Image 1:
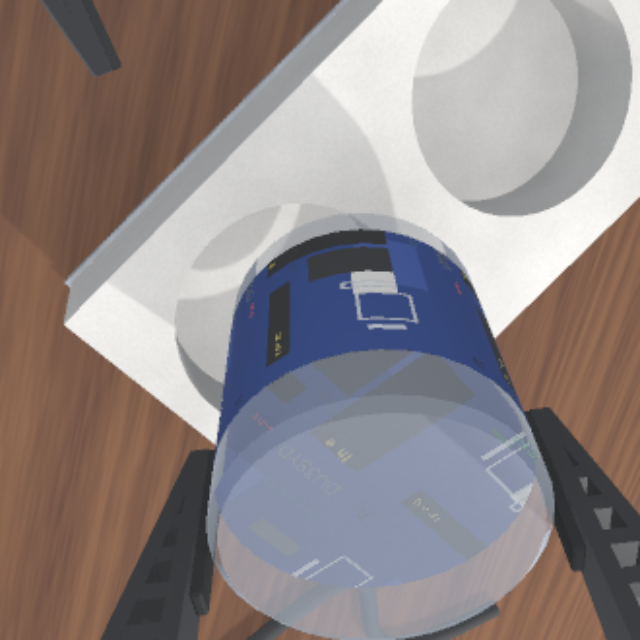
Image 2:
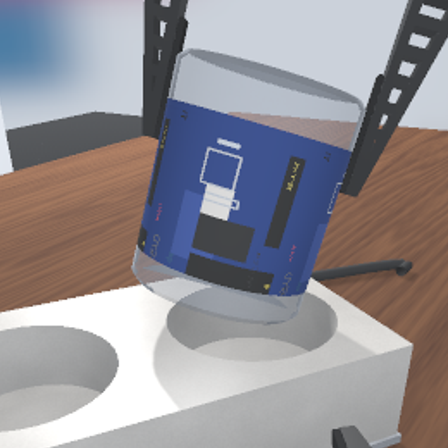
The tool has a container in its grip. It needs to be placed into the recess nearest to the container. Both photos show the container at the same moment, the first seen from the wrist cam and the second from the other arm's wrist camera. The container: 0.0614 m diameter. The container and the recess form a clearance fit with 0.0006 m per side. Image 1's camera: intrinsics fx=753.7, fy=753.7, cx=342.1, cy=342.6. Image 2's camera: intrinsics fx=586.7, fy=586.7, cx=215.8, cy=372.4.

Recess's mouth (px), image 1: (296, 323)
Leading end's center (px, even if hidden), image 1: (355, 321)
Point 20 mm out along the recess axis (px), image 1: (315, 349)
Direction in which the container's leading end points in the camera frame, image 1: [-0.05, -0.56, 0.83]
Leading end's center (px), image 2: (214, 292)
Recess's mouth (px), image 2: (251, 317)
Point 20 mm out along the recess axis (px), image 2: (252, 265)
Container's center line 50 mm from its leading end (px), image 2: (254, 149)
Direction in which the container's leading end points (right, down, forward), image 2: [-0.26, 0.89, 0.38]
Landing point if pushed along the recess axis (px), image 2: (215, 315)
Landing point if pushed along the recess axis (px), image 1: (345, 310)
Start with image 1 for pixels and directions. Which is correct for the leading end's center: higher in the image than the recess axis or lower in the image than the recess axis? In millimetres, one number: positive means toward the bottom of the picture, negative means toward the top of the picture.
-2.2
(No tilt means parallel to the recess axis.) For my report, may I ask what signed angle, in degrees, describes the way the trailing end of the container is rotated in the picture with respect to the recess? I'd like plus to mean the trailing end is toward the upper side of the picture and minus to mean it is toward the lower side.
-13°
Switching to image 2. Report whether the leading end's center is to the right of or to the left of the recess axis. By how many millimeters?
Left, 13.3 mm
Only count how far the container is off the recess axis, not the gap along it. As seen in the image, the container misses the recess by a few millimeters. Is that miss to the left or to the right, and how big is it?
To the left, 13.3 mm
